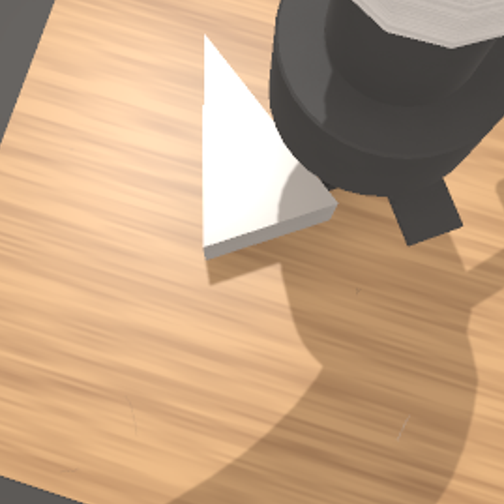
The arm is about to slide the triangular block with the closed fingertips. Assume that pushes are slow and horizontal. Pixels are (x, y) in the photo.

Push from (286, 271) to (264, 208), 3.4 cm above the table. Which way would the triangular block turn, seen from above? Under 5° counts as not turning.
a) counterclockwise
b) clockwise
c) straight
c
